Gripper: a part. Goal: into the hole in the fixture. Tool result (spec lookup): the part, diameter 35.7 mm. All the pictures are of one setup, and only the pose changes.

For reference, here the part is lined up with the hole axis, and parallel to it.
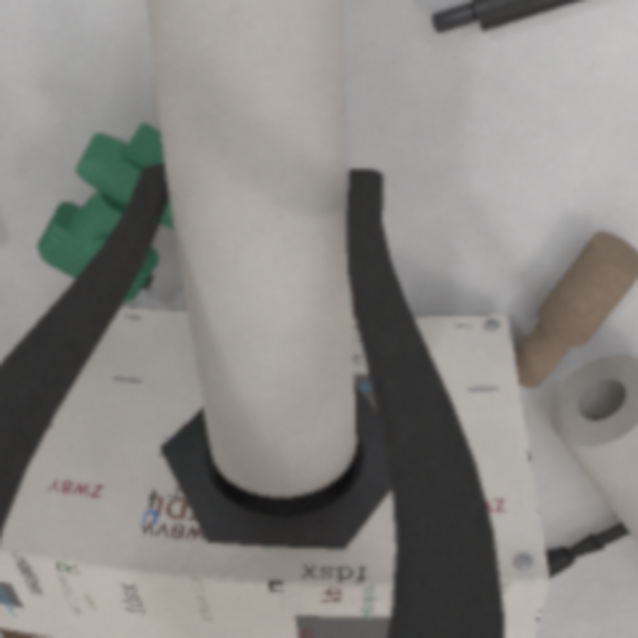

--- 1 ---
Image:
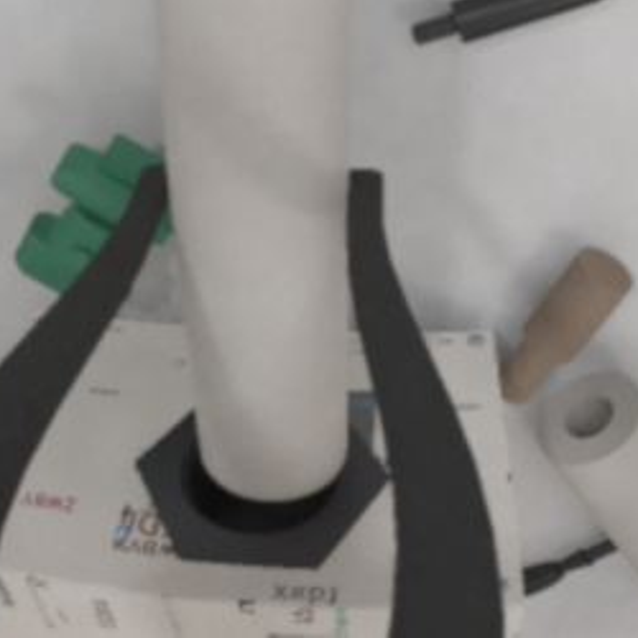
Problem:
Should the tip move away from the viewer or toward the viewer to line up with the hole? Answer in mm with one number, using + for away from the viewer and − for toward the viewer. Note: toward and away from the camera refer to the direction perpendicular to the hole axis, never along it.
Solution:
-3
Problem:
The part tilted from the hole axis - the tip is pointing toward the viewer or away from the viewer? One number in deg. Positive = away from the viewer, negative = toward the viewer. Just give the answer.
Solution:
-1
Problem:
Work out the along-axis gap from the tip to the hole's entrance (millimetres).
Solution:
6 mm

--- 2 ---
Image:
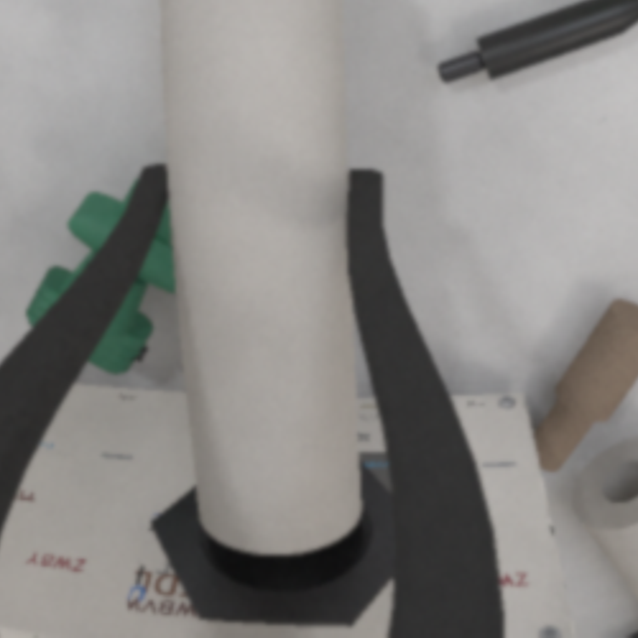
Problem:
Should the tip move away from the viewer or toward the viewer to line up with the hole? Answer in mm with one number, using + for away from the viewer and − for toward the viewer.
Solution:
3
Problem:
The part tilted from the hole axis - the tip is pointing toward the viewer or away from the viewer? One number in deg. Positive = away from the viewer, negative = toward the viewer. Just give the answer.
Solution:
-10
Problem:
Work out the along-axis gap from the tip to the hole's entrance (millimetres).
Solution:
10 mm

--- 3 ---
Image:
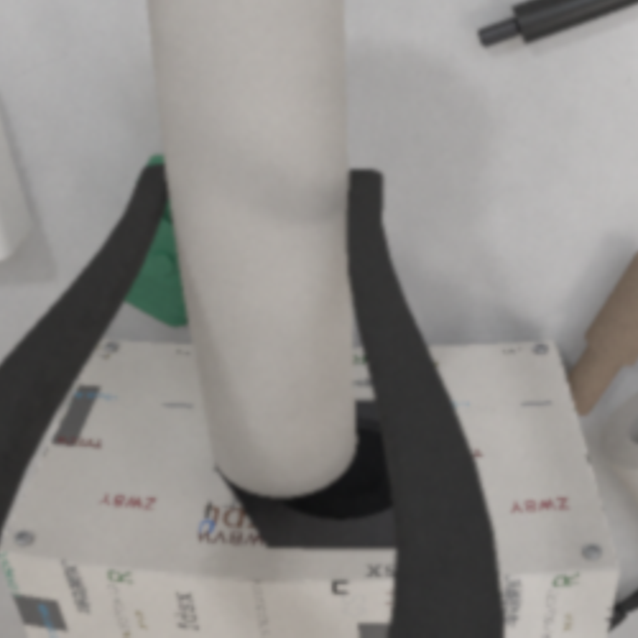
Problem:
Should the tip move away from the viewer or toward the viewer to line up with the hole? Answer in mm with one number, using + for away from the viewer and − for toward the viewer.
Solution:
-4
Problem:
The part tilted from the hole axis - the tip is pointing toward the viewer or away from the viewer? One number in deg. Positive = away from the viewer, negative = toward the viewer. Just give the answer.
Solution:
9
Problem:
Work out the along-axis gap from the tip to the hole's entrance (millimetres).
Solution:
6 mm

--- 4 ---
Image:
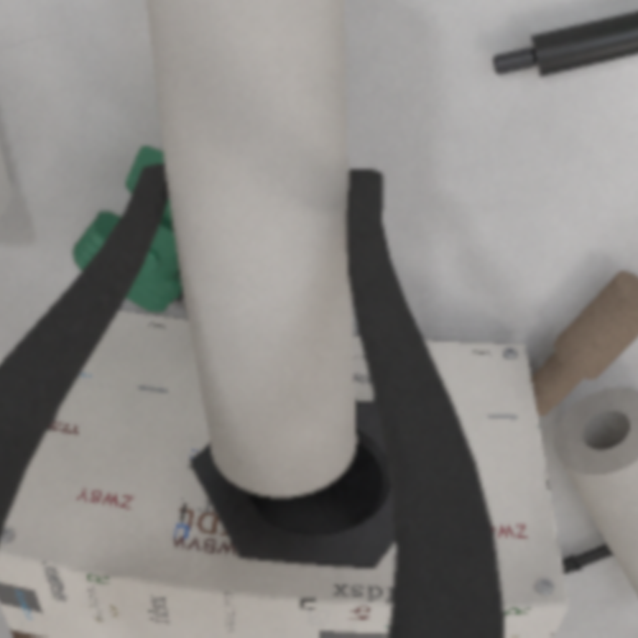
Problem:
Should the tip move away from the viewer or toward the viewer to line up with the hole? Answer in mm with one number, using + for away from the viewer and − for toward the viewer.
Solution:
0
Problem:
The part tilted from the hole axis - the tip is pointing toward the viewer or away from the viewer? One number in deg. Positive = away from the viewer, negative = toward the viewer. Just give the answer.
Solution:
-1
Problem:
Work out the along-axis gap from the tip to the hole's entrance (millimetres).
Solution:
13 mm

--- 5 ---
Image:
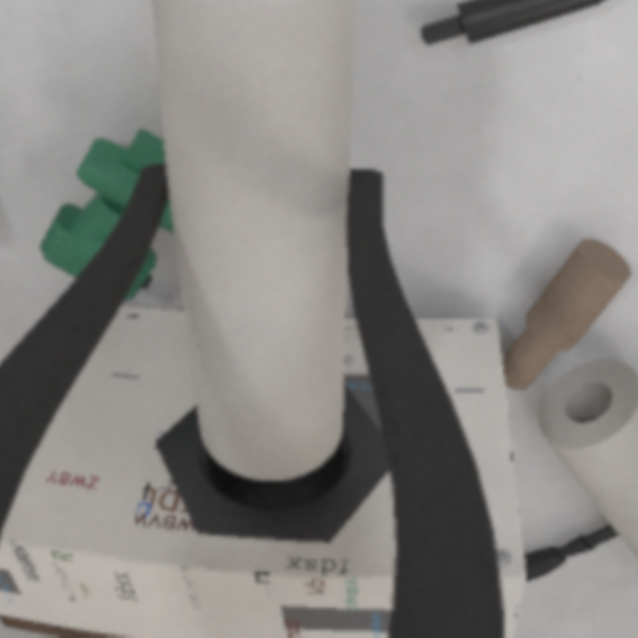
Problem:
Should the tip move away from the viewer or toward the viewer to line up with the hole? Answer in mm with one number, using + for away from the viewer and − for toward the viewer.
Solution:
0
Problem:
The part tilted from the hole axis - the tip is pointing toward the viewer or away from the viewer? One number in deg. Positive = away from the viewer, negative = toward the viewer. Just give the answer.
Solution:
5
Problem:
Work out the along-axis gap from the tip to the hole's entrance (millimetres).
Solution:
11 mm

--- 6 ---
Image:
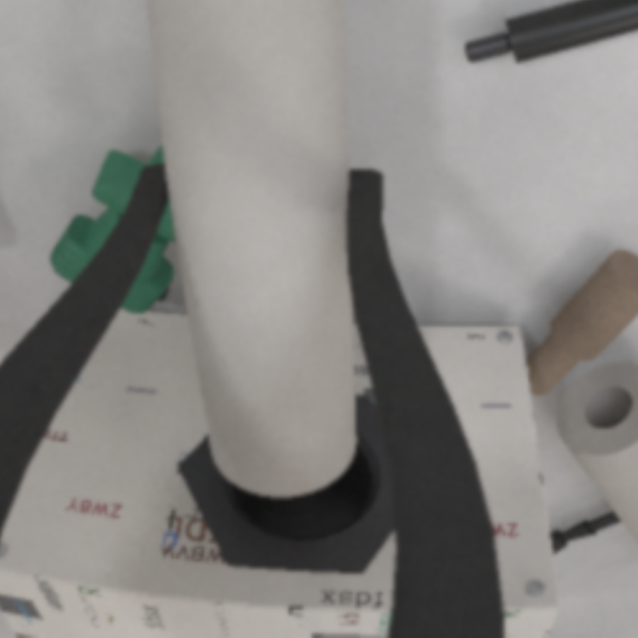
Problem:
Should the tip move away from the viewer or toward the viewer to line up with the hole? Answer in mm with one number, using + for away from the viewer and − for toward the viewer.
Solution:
-3
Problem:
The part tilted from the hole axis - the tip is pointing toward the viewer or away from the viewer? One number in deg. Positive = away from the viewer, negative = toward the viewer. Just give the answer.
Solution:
-5
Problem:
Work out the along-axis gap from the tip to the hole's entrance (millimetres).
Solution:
12 mm

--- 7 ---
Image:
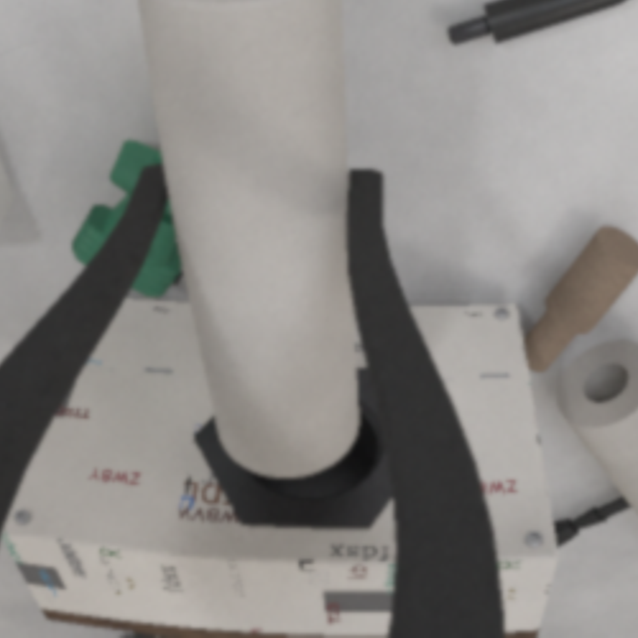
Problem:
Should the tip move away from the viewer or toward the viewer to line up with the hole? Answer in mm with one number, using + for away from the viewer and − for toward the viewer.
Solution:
5
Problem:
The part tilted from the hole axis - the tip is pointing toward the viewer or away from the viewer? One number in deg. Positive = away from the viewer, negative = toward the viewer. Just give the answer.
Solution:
3
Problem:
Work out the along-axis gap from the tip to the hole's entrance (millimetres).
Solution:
16 mm
